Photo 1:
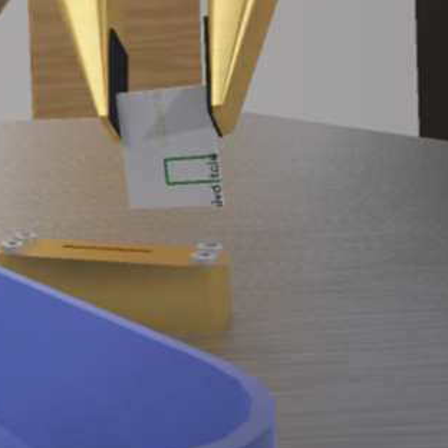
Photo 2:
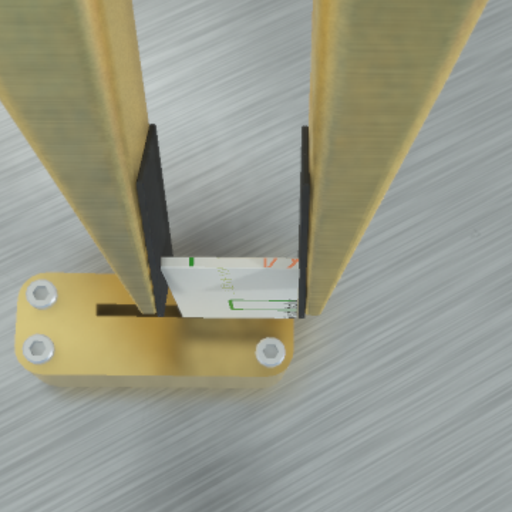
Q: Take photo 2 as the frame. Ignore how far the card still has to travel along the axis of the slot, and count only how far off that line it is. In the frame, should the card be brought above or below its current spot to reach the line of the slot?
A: Above
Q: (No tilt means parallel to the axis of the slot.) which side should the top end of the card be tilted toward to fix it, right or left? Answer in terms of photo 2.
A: right
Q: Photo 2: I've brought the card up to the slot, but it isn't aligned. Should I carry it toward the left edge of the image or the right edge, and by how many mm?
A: The left edge, 19.8 mm
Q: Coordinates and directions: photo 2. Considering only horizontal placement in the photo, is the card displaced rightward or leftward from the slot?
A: It's displaced rightward.
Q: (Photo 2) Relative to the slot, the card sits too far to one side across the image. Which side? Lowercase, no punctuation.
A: right
